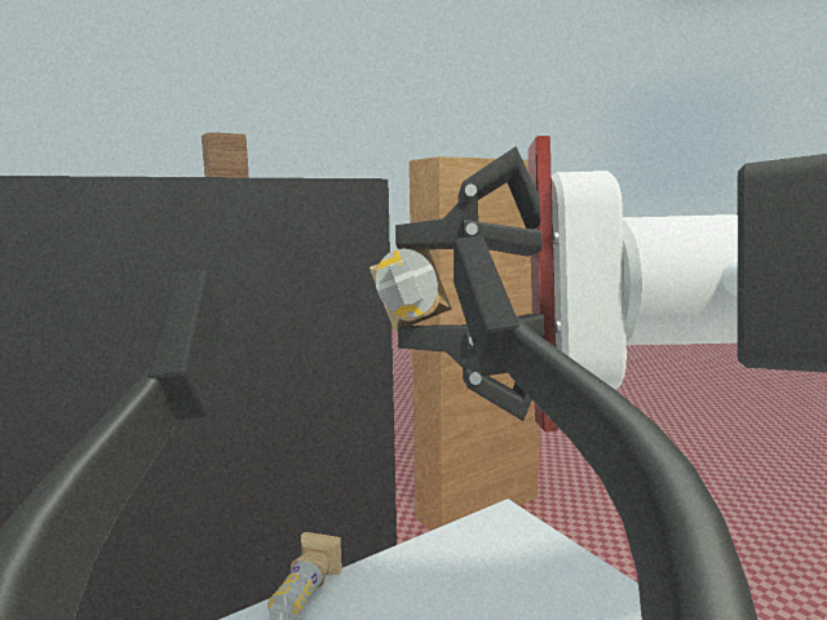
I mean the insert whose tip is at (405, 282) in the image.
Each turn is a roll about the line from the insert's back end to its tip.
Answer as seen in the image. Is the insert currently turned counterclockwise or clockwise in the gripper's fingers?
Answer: counterclockwise
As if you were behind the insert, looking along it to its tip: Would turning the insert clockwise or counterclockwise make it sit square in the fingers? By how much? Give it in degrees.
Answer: counterclockwise, 20 degrees
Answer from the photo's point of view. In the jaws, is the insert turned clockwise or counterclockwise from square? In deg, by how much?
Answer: counterclockwise, 20 degrees
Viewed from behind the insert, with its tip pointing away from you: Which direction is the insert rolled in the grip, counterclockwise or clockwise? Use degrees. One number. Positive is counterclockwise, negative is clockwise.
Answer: -20
